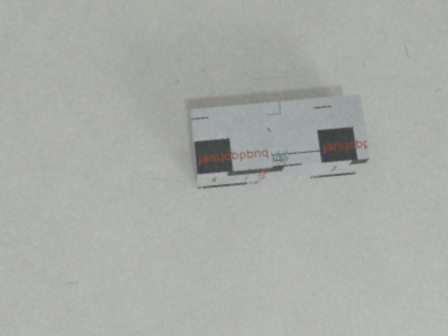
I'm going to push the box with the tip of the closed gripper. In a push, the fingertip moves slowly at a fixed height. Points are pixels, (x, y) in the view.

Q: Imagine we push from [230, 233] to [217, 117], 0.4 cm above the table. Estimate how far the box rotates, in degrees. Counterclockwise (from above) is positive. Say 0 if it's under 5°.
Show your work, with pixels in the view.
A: In the view, it goes mostly up.
The center of mass is at [276, 143]. Projected to the push's height, it's at [273, 149].
The push's line passes left of the center of mass.
Pushing up, left of the center of mass, turns it clockwise.
Answer: -47
